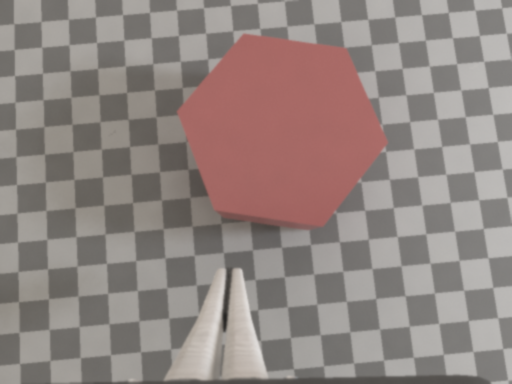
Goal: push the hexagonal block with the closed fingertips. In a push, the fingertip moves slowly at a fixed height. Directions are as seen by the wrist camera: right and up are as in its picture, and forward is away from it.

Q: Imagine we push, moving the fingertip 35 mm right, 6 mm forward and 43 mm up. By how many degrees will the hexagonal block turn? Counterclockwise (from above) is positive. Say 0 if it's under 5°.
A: 26

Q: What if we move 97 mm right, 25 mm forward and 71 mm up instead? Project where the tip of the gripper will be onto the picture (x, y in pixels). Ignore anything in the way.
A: (452, 104)
